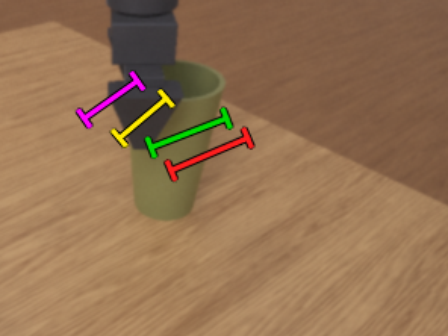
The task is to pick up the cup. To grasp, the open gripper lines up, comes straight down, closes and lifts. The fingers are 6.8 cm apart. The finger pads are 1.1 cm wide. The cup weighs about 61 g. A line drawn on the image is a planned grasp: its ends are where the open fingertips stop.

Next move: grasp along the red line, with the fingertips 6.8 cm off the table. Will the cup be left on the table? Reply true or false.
true
